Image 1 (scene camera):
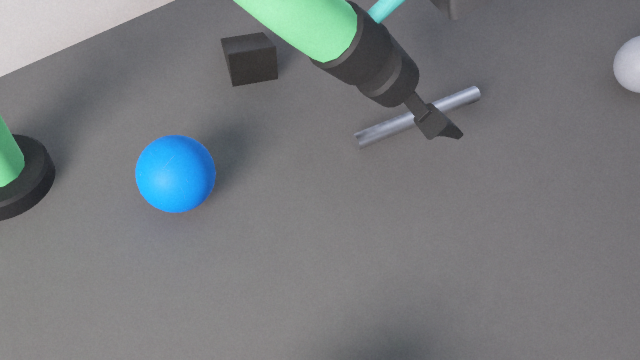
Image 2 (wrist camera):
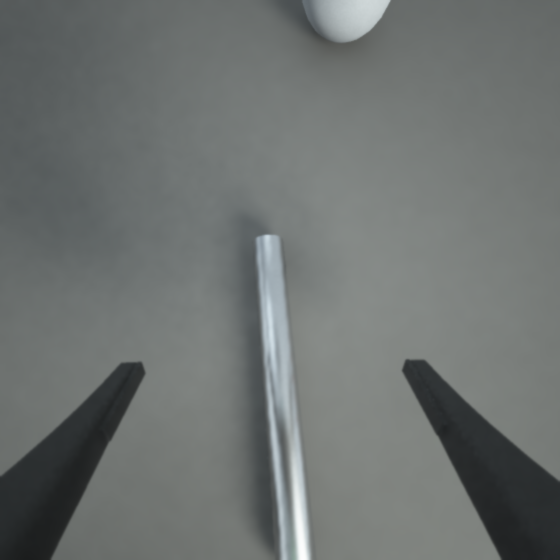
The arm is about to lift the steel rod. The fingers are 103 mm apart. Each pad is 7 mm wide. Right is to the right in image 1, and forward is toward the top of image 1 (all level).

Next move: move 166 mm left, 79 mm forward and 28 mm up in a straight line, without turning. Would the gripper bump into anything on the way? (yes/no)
no
